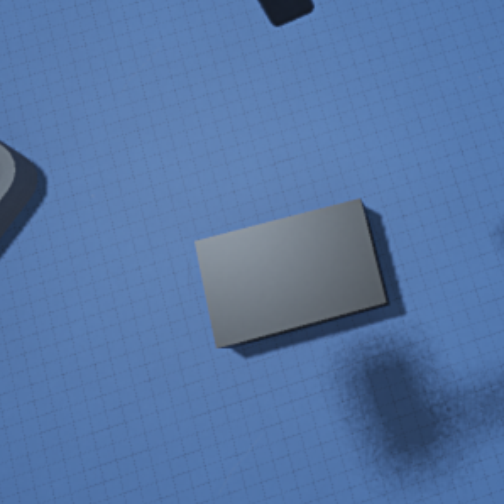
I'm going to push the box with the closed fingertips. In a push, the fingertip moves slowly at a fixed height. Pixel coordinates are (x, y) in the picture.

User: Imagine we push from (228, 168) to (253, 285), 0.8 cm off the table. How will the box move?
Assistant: It slides, and turns counterclockwise by about 30° (seen from above).
